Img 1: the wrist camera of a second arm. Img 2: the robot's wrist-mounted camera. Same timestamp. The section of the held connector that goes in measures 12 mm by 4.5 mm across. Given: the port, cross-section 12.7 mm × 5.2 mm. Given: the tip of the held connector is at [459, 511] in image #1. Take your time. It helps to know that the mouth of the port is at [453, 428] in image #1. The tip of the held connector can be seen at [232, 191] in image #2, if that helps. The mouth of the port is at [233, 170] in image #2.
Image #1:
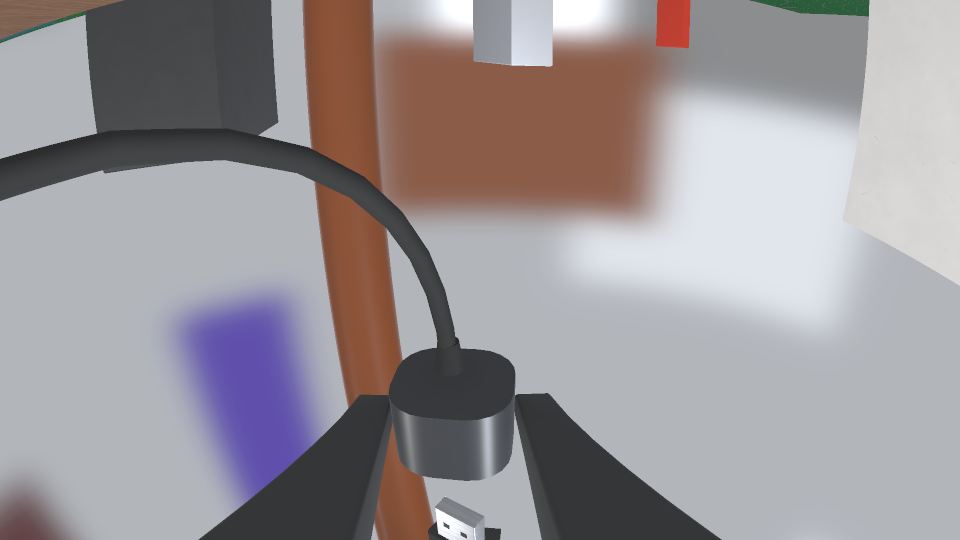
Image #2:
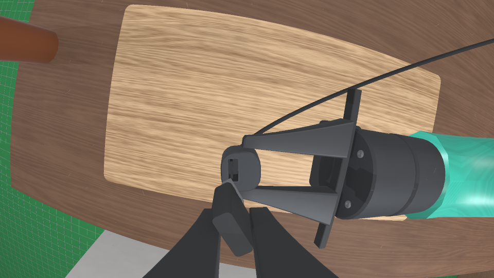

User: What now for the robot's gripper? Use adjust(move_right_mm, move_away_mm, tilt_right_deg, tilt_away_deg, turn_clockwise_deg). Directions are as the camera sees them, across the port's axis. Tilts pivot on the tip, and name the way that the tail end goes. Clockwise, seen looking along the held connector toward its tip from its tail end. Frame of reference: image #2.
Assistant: adjust(0.2, 0.0, 0, 0, 27)
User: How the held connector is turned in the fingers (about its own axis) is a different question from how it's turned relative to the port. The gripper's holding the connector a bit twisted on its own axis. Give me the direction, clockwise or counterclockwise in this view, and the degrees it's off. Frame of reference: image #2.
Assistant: Counterclockwise, 27°
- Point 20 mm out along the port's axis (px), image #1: [457, 489]
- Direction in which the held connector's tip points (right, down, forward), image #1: [-0.03, -0.91, -0.40]
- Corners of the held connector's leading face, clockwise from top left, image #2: [221, 182], [230, 177], [244, 200], [234, 204]
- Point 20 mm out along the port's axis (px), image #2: [233, 184]
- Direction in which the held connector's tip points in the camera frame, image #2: [-0.03, -0.18, 0.98]
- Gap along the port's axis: 28.8 mm
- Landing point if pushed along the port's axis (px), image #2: [232, 170]
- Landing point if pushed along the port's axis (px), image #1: [453, 427]
